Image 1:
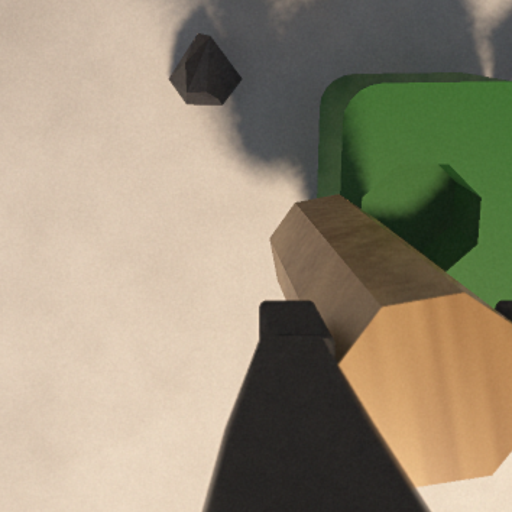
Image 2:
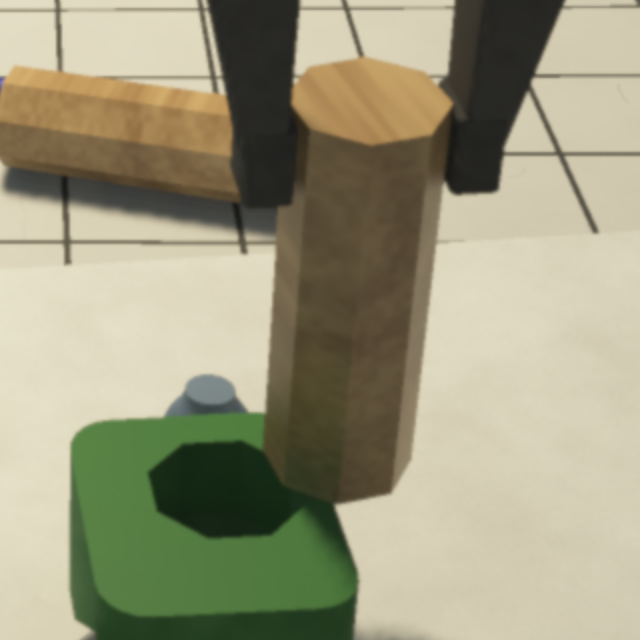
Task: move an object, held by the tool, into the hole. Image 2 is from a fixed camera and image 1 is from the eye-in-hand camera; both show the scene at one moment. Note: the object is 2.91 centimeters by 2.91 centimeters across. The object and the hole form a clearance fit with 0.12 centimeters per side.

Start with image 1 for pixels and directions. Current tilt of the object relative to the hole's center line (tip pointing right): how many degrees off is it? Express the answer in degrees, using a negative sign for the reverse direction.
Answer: -1
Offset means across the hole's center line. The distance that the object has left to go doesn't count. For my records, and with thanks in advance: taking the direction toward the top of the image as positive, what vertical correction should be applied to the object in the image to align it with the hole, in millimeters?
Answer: +8.1 mm
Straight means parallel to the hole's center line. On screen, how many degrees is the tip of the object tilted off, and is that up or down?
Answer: 4°, down
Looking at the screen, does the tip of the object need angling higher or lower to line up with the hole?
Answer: Higher
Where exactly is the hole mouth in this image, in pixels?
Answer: x=420, y=221
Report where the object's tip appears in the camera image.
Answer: x=325, y=249
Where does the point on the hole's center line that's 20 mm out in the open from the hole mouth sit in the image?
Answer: x=443, y=242
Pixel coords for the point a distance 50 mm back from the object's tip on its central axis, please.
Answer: x=370, y=306
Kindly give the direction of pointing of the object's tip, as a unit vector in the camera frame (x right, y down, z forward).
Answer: [0.05, -0.14, 0.99]
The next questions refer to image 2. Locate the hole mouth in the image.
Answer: x=225, y=488
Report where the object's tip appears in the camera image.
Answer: x=336, y=454
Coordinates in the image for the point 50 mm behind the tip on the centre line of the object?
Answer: x=353, y=269
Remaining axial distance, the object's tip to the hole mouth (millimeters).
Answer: 1.5 mm
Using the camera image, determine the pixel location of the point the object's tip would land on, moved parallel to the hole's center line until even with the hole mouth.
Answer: x=335, y=459
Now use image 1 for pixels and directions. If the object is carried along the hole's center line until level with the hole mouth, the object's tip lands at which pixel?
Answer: x=324, y=247
